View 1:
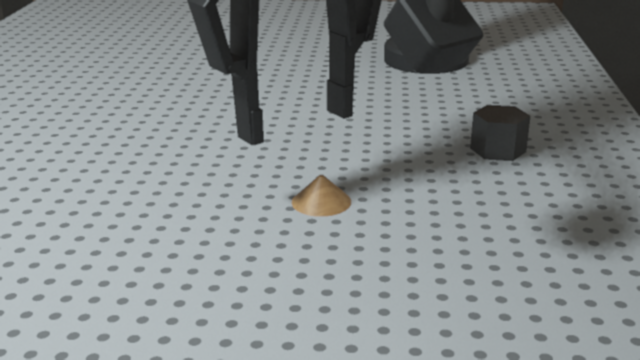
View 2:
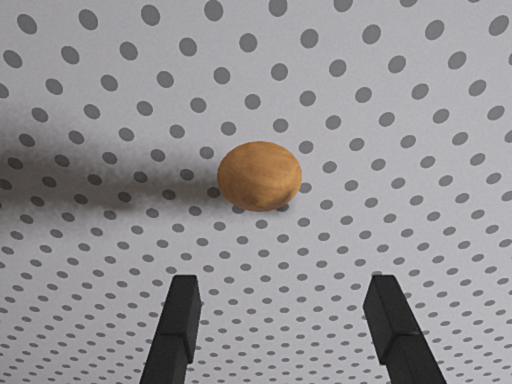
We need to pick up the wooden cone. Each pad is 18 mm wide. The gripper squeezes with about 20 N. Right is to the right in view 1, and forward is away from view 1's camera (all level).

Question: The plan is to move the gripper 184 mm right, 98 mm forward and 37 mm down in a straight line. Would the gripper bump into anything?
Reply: Yes
